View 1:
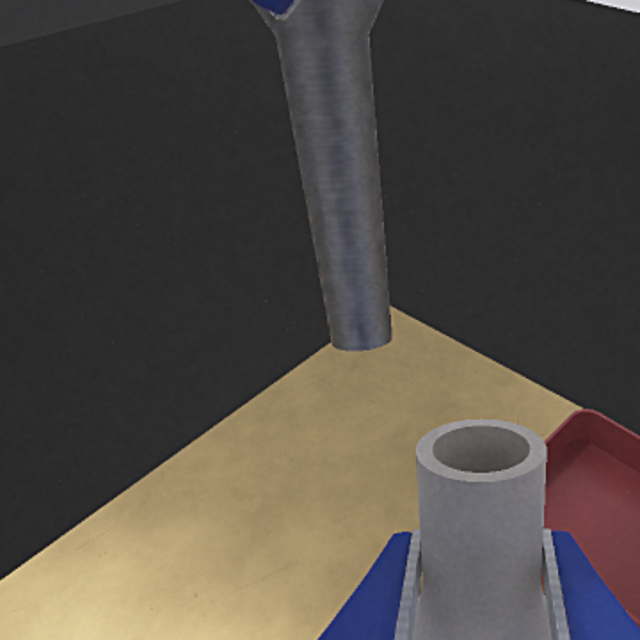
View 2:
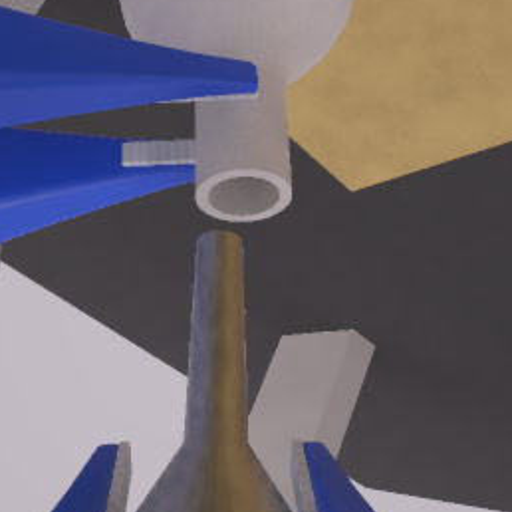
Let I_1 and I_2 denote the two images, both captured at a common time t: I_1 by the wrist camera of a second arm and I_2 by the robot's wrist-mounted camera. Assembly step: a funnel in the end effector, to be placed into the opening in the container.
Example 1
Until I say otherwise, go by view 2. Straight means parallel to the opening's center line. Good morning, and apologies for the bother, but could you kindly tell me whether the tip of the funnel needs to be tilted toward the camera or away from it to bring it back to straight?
Toward
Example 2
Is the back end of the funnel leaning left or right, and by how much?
Left, 2°
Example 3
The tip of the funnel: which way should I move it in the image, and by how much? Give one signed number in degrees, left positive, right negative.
2°
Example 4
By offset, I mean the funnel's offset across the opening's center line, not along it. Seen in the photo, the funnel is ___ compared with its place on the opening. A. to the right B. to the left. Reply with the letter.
B
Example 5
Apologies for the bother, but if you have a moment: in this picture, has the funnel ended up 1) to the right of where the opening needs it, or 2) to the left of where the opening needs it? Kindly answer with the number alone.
2
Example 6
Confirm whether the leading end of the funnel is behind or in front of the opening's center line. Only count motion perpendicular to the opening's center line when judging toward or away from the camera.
In front
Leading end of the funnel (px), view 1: (362, 340)
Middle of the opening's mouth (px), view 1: (481, 447)
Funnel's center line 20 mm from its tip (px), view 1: (339, 167)
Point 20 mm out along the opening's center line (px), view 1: (480, 309)
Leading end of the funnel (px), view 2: (219, 242)
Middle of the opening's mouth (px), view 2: (243, 197)
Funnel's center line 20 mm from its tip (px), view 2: (217, 359)
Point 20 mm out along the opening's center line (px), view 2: (247, 293)
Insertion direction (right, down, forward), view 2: [-0.01, -0.91, 0.41]
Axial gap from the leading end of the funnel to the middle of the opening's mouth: 18 mm
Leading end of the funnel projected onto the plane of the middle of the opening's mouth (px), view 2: (217, 151)
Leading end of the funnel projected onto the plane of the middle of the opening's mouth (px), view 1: (372, 465)
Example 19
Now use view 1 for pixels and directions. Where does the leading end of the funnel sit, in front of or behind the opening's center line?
In front
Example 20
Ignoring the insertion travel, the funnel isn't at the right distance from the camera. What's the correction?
Move it farther from the camera.
